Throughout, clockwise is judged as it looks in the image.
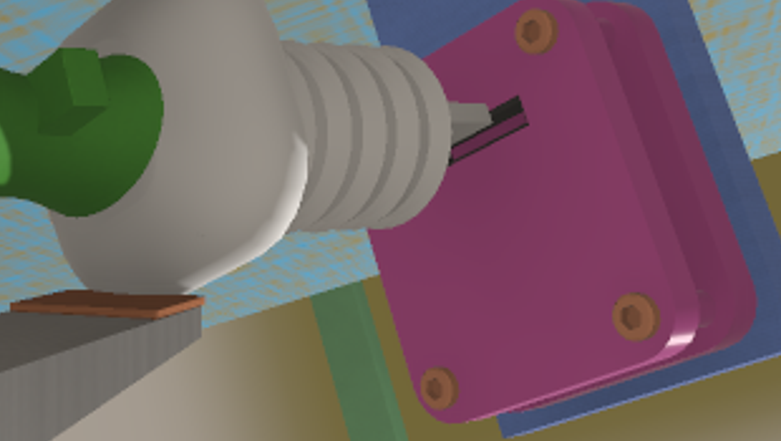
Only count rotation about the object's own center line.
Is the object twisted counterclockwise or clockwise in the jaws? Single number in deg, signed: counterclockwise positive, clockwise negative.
23
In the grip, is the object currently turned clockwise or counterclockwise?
Counterclockwise
